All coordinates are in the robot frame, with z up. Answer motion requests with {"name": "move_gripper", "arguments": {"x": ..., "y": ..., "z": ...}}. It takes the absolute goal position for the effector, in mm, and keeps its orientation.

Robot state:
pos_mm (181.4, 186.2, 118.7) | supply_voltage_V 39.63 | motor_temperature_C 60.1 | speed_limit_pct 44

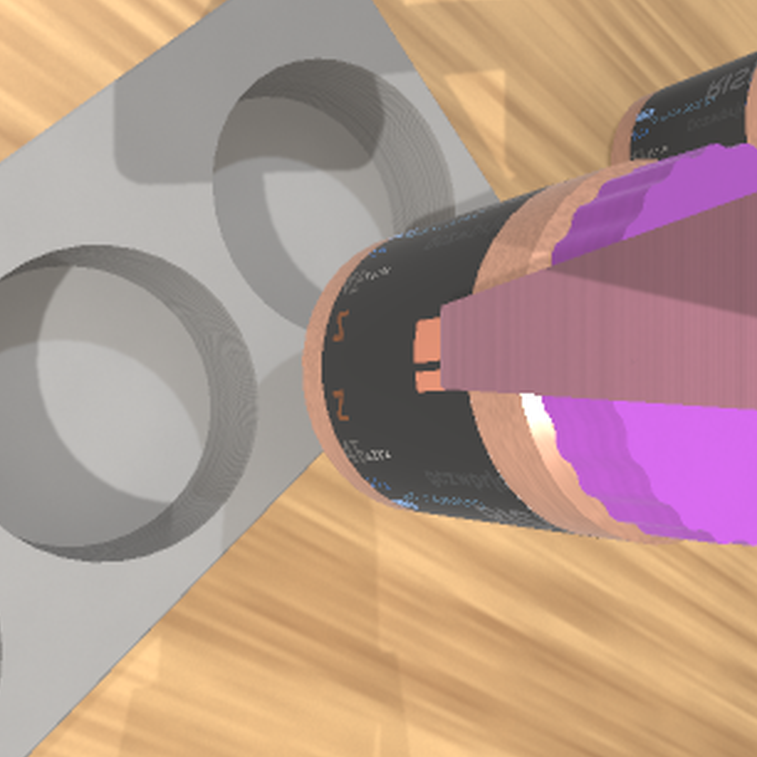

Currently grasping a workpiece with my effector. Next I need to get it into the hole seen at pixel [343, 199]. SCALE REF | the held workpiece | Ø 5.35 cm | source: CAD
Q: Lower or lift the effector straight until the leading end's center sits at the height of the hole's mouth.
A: {"name": "move_gripper", "arguments": {"x": 181.4, "y": 186.2, "z": 90.0}}
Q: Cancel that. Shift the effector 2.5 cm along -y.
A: {"name": "move_gripper", "arguments": {"x": 181.4, "y": 161.2, "z": 118.7}}
